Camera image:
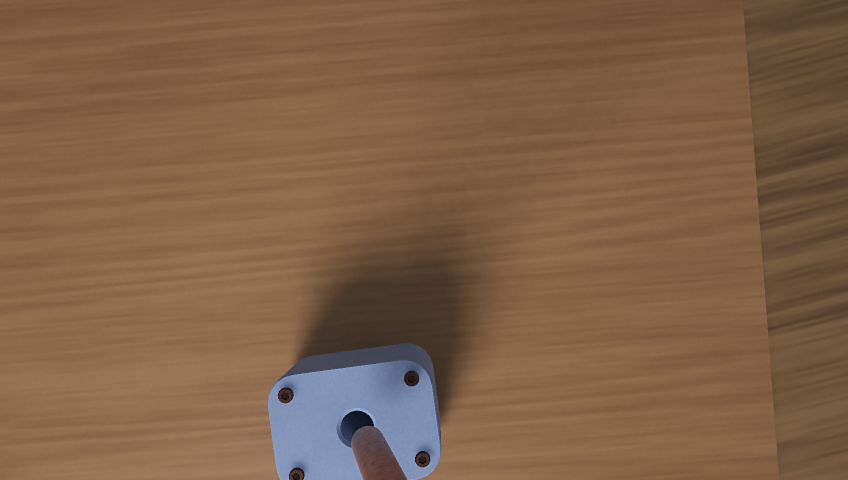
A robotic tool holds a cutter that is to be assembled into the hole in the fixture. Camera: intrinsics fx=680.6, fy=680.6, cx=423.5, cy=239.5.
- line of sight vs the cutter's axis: 18 degrees
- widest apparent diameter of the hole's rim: 34 px
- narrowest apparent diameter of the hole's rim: 33 px
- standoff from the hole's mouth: 11.4 mm
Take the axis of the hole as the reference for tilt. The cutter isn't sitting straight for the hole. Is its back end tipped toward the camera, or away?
Toward
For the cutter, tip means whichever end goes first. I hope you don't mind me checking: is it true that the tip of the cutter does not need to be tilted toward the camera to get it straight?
No
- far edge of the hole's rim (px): x=351, y=444
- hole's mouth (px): x=356, y=428
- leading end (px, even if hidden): x=367, y=441
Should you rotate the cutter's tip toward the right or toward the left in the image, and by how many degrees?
Toward the right, 12°
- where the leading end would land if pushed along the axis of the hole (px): x=371, y=429
